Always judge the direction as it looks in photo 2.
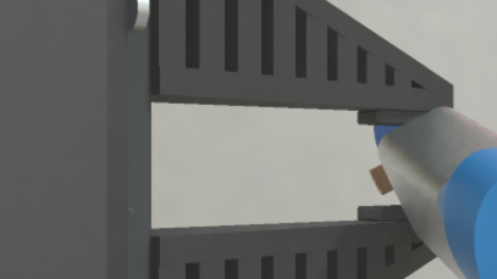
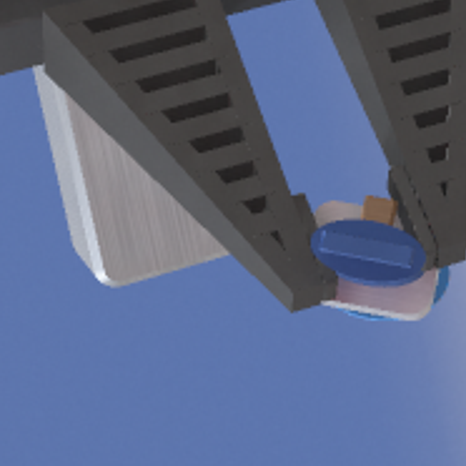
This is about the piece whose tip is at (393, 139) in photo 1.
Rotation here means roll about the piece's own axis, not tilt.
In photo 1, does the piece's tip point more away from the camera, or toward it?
Away
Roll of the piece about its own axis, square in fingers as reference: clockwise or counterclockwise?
Clockwise
